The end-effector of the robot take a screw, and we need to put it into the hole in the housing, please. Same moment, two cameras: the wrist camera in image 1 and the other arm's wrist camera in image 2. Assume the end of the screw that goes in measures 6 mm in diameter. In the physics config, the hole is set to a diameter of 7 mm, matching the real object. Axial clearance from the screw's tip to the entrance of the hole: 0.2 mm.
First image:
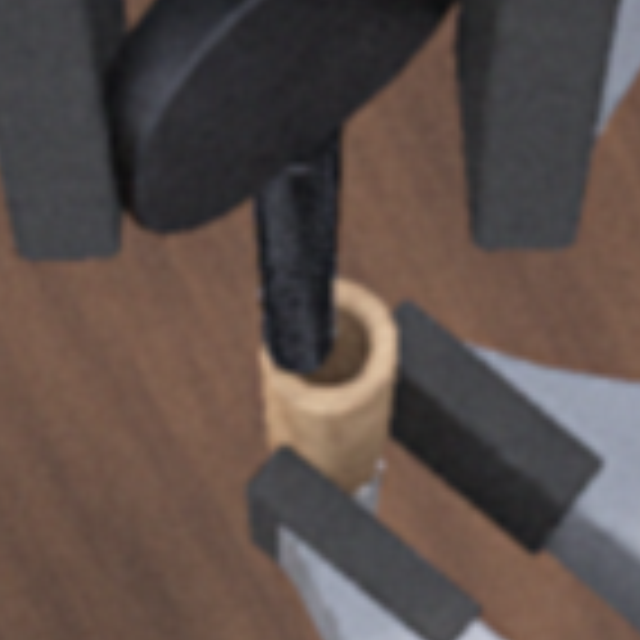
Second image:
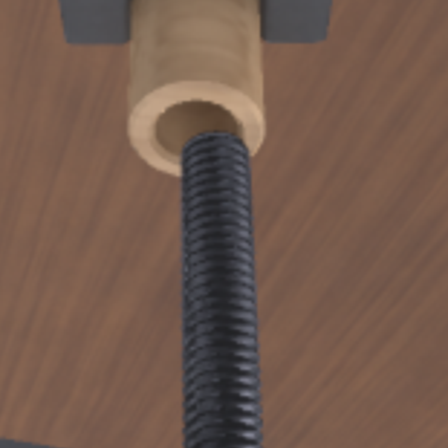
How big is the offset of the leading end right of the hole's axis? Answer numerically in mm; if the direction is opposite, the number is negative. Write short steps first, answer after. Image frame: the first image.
Leading end at [298, 342], hole at [328, 343]
Gap along the axis ≈ 0.2 mm
Pushed straight in, it lands at [298, 343]
Its miss has a component of 30.4 px left
Scale that way ≈ 12.16 px/mm
Offset = 30.4 / 12.16 = 2.5 mm
Answer: -2.5
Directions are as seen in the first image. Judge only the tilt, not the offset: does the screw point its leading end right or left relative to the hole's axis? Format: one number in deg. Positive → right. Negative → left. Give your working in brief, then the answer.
Leading end at [298, 342]
30 mm back along its center line: [295, 146]
If it were straight, that would be at [292, 139]
The difference has a component of 2.8 px right
At about 16.12 px/mm, that's 2.8 / 16.12 = 0.2 mm
Its rear end leans asin(0.2 / 30) = 0° that way
Answer: 0
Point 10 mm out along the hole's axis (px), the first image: [330, 288]
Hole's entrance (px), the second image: [196, 135]
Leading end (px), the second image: [215, 153]
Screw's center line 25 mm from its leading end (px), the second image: [222, 418]
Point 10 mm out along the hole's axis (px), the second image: [197, 234]
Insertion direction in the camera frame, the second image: [-0.01, -0.90, 0.43]
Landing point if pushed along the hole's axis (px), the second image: [215, 151]
